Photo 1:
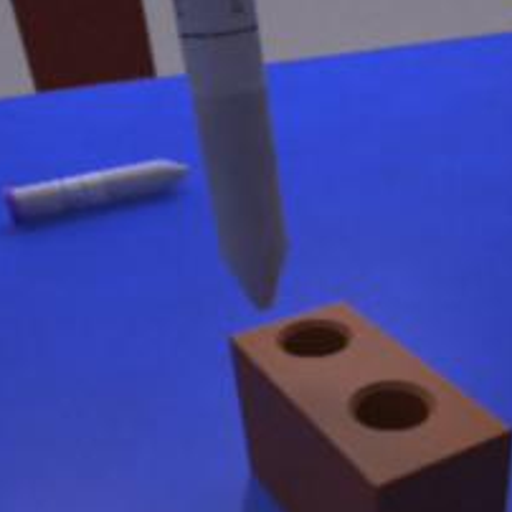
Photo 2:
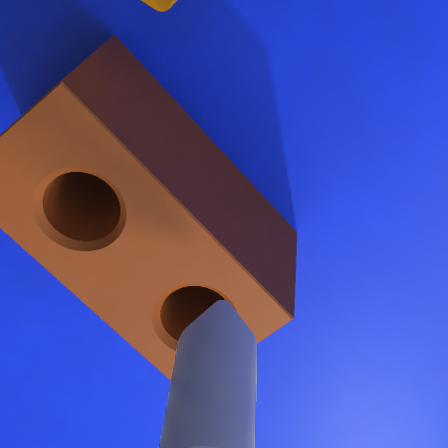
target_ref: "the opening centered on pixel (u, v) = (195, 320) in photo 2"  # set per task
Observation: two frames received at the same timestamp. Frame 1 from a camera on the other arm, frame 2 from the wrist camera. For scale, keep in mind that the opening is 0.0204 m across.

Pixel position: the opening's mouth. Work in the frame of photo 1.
(314, 337)

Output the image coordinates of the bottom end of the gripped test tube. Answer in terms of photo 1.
(263, 307)

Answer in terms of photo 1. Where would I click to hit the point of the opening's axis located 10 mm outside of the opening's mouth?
(312, 308)

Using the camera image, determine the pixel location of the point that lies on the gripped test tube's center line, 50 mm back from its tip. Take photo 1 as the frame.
(232, 118)

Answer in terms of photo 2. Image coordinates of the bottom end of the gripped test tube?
(222, 307)

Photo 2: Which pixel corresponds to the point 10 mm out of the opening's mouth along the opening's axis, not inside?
(190, 340)

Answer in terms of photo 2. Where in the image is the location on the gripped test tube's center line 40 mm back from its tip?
(210, 419)

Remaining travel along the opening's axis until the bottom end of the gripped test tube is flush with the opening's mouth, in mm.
18 mm

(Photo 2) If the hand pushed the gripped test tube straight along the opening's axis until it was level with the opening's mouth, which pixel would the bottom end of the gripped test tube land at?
(229, 271)

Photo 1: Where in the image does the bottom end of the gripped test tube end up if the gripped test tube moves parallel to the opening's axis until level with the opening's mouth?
(270, 363)

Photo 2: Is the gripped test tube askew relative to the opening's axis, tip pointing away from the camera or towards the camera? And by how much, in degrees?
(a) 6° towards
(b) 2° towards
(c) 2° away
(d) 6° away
b

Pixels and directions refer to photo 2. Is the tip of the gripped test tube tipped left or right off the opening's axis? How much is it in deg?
Left, 3°

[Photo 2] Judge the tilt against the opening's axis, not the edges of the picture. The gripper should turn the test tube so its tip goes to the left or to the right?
So the tip goes to the right.

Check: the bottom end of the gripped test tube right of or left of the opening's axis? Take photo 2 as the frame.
Right

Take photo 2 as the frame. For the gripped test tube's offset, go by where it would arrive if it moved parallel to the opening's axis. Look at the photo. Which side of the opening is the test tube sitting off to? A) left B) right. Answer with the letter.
B

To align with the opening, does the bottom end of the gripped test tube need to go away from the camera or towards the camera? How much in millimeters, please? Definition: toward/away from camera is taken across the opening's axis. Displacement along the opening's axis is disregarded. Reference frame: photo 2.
Away, 18 mm

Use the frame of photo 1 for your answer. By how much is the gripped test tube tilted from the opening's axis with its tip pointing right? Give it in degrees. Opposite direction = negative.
2
